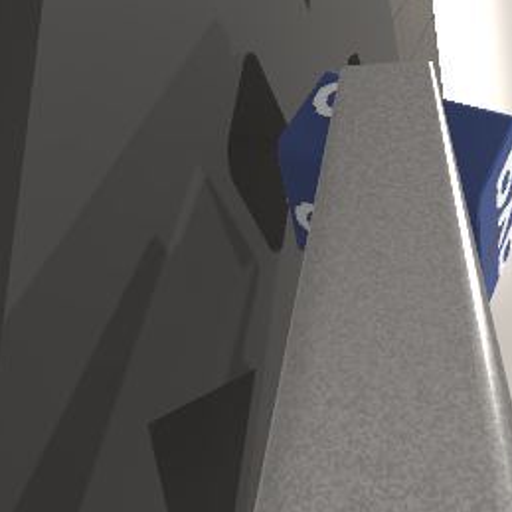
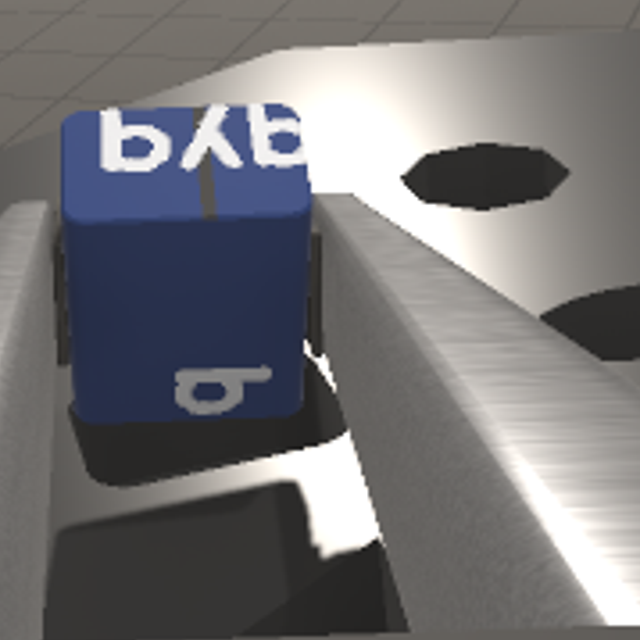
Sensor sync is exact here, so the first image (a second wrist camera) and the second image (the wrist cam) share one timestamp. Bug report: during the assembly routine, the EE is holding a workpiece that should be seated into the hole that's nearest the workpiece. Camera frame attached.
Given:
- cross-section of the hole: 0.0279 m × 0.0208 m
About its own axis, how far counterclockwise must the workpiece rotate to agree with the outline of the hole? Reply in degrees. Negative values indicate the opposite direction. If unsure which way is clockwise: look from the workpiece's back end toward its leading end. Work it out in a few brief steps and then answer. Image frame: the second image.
Across its leading end, its midline runs from [73, 365] to [296, 357]
Matched to the hole, that would run from [75, 381] to [292, 341]
So it's rolled about 11° clockwise
Answer: 11

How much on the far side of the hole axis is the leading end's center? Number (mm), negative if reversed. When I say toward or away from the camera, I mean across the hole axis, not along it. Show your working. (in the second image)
The second image: leading end at [184, 361], hole at [205, 414]
The first image: leading end at [313, 160], hole at [264, 154]
Let g be the gap along the axis, d the offset away from the second image's camera, and s the offset to the right in the second image
s ≈ -1.5 mm
In the second image it looks 5.5 mm out along the axis: 0.86 g + 0.51 d = 5.5
In the first image it looks 1.3 mm across the axis (down is positive): -0.73 d + 0.68 s = 1.3
Solving: g = 8.3 mm, d = -3.2 mm
Answer: -3.2

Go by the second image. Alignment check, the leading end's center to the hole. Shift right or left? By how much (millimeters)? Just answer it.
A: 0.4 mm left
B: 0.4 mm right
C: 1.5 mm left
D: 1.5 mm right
D

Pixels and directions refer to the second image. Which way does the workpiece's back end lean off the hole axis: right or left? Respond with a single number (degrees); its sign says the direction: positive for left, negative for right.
-5

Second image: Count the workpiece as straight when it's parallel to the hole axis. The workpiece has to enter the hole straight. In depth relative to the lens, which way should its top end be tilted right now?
Away from the lens

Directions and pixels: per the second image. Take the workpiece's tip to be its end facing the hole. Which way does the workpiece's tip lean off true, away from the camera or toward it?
Away
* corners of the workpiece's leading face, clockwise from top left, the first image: [329, 63], [346, 175], [298, 256], [273, 143]
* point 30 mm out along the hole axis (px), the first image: [470, 143]
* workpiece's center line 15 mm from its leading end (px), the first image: [412, 189]
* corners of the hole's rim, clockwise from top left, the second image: [61, 394], [303, 342], [363, 436], [94, 495]
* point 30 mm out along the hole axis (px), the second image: [172, 152]
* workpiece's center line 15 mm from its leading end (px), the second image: [184, 255]
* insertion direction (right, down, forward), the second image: [0.13, 0.95, 0.30]
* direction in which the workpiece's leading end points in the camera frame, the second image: [0.03, 0.81, 0.59]
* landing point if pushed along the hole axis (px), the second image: [194, 431]
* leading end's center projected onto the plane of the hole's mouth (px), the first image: [257, 163]

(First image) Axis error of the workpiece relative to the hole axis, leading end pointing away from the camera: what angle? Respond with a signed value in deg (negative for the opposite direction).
9

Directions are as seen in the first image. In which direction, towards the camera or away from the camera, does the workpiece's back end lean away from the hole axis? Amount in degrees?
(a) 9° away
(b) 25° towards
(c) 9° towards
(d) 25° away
c
